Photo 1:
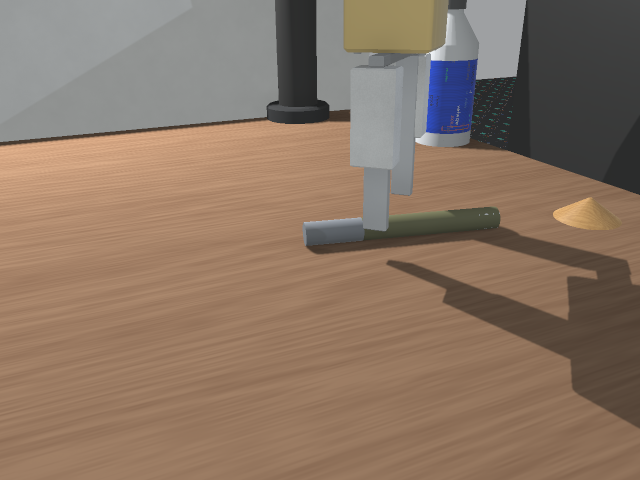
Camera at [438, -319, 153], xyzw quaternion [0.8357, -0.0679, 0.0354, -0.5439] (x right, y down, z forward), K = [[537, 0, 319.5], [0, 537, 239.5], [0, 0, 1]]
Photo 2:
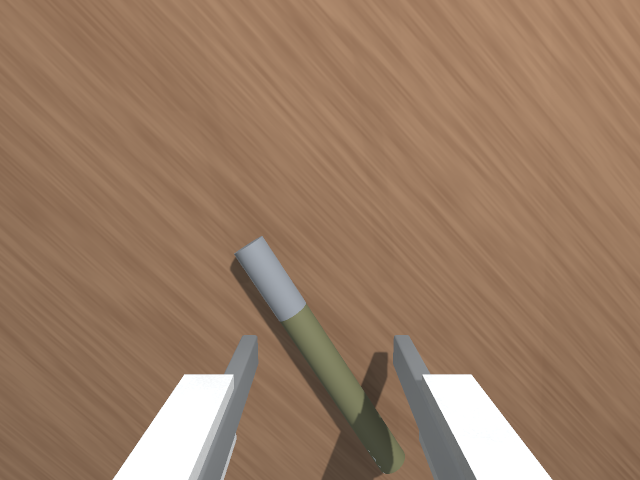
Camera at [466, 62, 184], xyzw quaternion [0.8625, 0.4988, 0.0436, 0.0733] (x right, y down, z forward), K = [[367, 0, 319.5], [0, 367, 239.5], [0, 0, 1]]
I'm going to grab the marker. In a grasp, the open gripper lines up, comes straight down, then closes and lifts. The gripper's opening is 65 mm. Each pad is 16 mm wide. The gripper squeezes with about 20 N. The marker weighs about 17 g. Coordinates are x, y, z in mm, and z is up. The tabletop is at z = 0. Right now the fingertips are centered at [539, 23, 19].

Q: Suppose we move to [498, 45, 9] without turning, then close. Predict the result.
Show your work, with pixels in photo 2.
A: Open fingertips: [254, 251] and [388, 251]
Their height above the table: 9 mm
Way in: a finger hits the marker at [244, 248].
Answer: A finger hits the marker on the way in.
